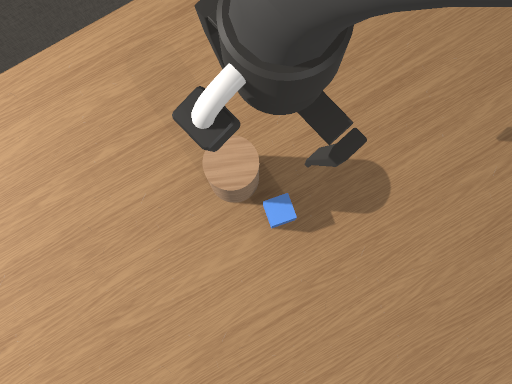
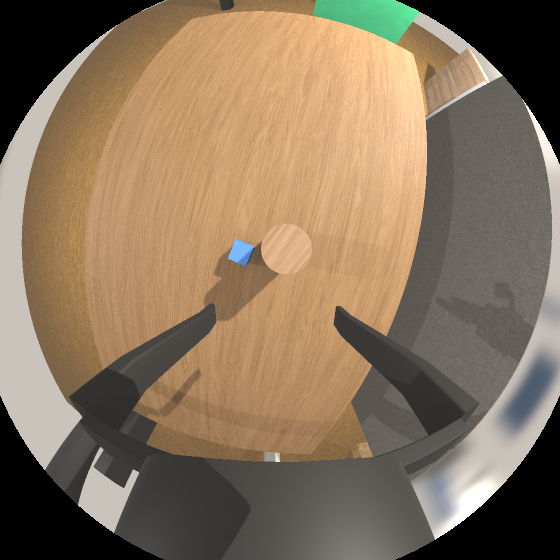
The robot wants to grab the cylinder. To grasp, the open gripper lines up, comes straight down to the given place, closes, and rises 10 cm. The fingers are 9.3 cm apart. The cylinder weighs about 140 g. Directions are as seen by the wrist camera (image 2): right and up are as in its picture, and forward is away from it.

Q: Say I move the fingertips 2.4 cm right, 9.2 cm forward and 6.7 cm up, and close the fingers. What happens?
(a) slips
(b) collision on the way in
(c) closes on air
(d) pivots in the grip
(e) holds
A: e

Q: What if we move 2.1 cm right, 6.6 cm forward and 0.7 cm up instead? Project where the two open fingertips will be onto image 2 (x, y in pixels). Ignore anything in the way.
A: (253, 297) and (336, 298)

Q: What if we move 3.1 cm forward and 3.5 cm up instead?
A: (226, 270) and (325, 272)
